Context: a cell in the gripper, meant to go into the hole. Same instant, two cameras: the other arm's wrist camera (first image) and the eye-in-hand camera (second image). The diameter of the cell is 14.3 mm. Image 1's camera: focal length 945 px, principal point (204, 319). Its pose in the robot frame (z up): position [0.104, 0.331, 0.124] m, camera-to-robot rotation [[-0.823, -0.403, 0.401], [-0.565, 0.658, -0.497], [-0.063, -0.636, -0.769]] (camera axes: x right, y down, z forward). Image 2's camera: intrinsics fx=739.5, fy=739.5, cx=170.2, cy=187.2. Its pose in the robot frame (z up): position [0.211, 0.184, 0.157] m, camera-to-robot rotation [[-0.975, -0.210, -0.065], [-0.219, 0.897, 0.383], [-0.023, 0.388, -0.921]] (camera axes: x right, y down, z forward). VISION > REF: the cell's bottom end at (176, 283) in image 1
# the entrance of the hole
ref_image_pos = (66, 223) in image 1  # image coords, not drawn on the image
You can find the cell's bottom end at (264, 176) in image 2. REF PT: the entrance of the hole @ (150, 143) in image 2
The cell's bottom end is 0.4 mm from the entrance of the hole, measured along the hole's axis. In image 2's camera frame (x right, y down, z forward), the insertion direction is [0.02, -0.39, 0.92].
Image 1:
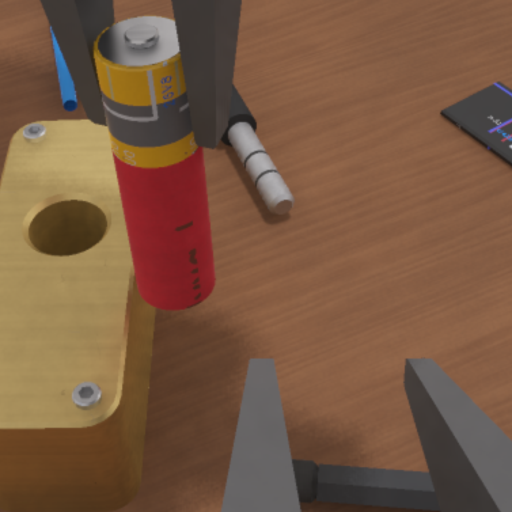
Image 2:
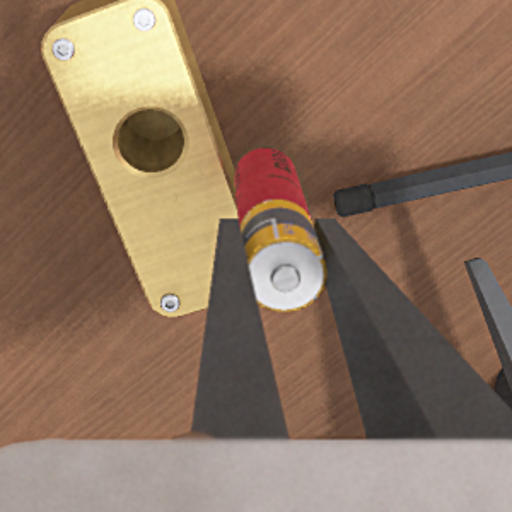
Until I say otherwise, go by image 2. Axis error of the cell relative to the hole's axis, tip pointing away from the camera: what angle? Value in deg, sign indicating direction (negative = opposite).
2
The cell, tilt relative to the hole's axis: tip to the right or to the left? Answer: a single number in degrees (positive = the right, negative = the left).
1
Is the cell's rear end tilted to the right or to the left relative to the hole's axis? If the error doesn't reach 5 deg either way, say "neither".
neither
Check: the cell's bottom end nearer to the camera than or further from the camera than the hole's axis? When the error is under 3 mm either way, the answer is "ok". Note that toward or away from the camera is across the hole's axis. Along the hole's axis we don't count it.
Further
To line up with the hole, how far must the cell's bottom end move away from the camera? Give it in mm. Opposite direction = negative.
-10.0
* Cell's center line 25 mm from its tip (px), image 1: (161, 176)
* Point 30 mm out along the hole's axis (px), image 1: (36, 98)
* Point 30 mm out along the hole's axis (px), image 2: (143, 194)
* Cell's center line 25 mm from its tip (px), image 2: (273, 218)
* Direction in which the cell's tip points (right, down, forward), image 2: [0.05, -0.36, 0.93]
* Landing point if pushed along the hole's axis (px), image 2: (264, 175)
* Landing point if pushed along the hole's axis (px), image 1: (176, 284)
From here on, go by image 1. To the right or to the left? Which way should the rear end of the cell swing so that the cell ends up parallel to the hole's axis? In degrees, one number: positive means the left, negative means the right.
0
